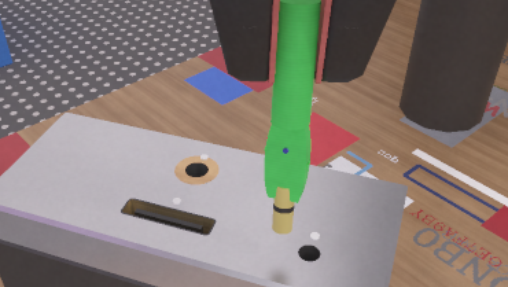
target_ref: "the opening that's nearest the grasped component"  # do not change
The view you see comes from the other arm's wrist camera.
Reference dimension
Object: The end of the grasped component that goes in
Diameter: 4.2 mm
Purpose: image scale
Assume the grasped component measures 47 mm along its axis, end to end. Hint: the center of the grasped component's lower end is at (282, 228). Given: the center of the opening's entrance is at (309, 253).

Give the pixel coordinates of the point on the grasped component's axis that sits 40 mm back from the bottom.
(296, 38)
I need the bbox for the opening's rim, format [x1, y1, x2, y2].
[298, 244, 320, 261]
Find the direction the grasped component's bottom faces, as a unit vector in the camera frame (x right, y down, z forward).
[-0.01, 0.88, 0.48]
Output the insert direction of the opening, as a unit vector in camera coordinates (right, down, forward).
[0.03, 0.77, 0.64]
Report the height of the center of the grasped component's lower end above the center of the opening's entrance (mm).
8.0 mm
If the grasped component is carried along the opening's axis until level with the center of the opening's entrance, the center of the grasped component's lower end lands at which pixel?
(280, 254)
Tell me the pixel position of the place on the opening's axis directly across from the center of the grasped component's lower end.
(312, 227)
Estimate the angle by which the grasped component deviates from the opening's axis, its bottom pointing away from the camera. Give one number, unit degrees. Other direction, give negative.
-11
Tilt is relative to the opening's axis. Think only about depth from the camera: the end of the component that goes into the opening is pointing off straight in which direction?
Toward the camera
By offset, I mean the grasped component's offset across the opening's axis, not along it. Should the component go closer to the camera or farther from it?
Farther
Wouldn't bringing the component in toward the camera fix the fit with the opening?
No
